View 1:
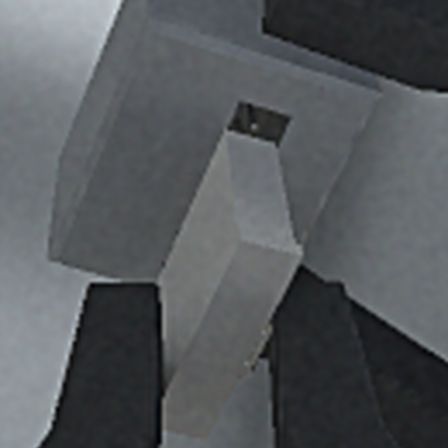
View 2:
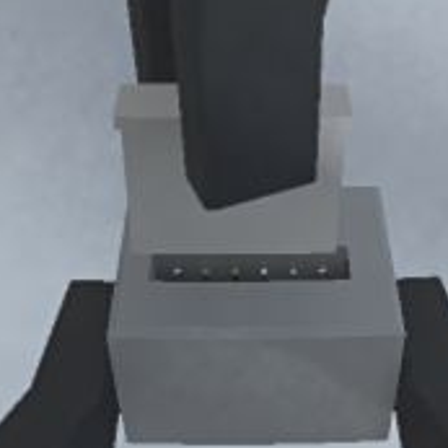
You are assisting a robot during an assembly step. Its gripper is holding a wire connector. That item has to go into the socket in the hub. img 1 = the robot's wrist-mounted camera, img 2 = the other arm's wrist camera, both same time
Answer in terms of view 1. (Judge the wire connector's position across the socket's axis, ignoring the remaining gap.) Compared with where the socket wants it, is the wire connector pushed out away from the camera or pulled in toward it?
Pushed out

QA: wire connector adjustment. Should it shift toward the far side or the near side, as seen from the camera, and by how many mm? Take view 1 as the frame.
Near side, 1.4 mm

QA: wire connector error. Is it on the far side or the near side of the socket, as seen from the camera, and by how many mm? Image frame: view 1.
Far side, 1.4 mm

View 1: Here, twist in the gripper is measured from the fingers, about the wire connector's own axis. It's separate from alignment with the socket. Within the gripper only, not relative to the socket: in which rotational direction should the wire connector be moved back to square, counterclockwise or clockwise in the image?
Counterclockwise

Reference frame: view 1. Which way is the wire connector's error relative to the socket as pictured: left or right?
Left

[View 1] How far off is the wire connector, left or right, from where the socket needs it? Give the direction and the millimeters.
2.1 mm left
